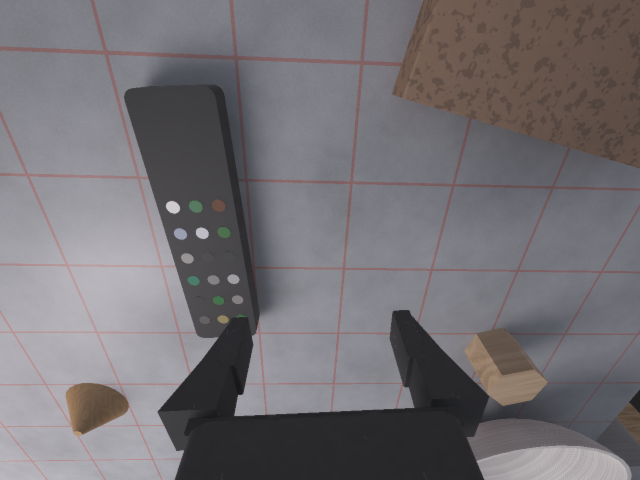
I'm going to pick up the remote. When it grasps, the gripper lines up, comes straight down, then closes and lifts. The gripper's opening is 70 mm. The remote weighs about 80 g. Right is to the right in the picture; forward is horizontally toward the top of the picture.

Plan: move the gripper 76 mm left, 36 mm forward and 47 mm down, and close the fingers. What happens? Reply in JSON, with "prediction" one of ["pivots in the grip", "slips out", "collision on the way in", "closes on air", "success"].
{"prediction": "success"}

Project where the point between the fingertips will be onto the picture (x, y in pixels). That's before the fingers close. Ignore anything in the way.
(185, 224)

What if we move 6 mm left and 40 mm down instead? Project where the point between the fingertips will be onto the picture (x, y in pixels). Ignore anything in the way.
(309, 279)

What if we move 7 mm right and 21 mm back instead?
(333, 356)

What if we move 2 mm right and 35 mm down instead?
(322, 285)

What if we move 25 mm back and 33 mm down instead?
(319, 318)
